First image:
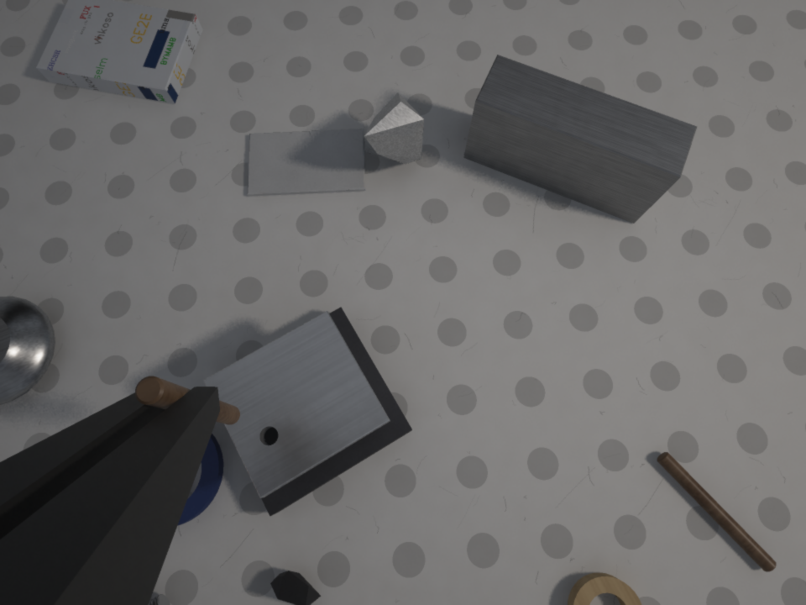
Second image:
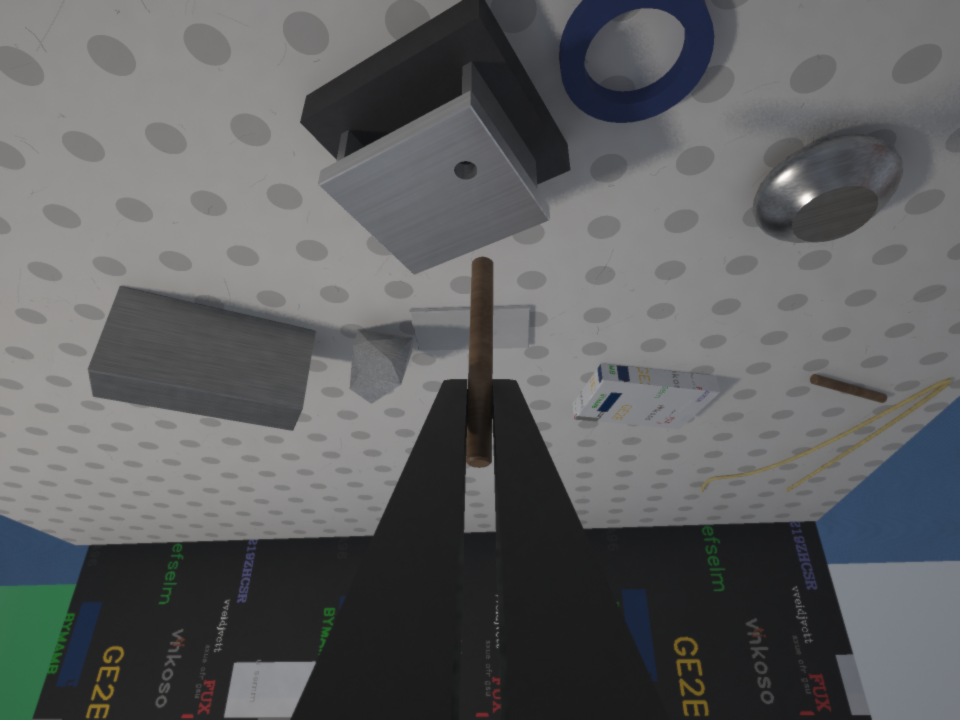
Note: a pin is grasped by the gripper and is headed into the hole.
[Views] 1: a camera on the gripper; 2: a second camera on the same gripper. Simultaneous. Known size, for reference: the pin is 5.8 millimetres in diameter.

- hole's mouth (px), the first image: (268, 435)
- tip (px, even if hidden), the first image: (231, 415)
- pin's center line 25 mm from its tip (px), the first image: (202, 406)
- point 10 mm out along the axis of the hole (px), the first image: (261, 434)
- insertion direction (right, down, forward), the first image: [0.00, 0.28, 0.96]
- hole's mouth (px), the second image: (465, 170)
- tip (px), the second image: (482, 262)
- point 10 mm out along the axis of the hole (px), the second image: (465, 196)
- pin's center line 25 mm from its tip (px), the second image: (481, 343)
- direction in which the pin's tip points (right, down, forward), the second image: [0.02, -0.86, 0.51]
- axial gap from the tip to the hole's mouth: 29.0 mm
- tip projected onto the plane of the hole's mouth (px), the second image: (482, 184)
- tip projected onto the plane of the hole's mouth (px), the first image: (256, 421)
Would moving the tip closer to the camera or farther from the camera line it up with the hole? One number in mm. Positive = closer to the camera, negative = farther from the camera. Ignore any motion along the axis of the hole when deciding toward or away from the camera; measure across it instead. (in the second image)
5.1
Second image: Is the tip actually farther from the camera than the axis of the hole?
yes
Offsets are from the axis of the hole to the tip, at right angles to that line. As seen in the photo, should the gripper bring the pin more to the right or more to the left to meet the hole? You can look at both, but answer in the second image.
It should bring it more to the left.
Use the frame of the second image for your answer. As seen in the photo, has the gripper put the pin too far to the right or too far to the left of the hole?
It has put it too far to the right.
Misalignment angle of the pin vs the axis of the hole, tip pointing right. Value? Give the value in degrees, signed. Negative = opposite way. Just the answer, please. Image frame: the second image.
1
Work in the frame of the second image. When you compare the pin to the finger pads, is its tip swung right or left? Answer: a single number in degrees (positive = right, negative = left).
1
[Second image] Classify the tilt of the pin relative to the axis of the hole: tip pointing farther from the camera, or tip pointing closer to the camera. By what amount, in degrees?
1 degree closer
